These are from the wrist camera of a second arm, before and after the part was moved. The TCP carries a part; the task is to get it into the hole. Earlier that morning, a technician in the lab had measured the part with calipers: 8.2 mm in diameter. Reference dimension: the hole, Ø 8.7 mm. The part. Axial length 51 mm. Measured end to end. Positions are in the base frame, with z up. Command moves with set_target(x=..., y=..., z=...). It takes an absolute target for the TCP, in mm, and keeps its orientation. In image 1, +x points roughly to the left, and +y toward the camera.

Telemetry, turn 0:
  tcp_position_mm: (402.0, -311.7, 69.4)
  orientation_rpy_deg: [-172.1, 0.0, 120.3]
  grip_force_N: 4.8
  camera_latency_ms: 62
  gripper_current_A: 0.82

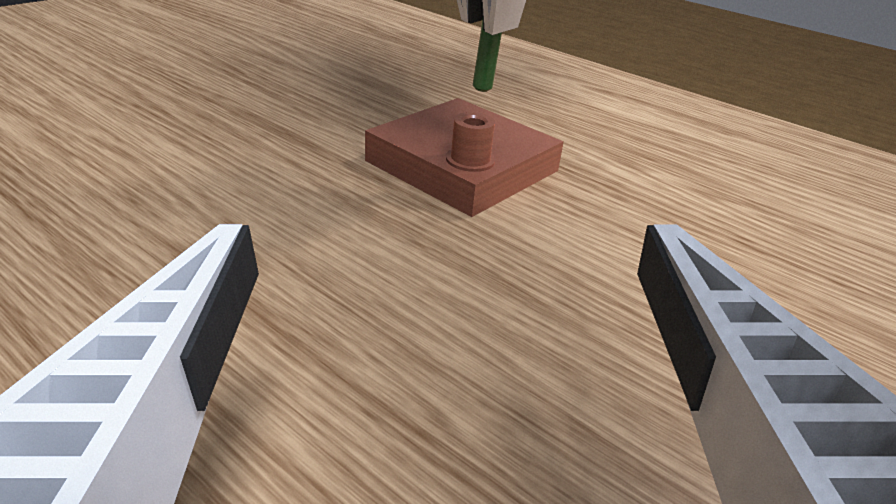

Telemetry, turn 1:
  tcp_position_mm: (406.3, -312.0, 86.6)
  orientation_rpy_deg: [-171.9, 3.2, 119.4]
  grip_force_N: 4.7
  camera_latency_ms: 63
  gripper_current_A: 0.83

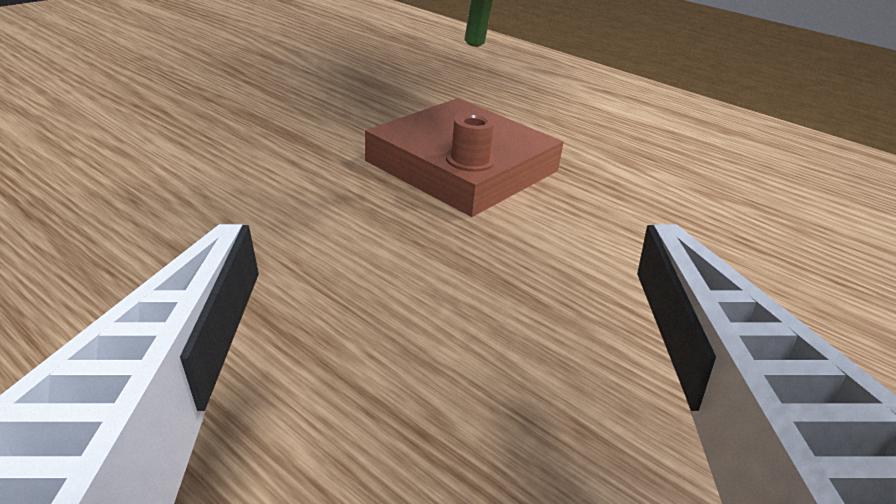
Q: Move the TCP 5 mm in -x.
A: set_target(x=401.3, y=-312.0, z=86.6)
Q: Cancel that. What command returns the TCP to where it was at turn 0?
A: set_target(x=402.0, y=-311.7, z=69.4)
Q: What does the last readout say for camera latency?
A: 63 ms
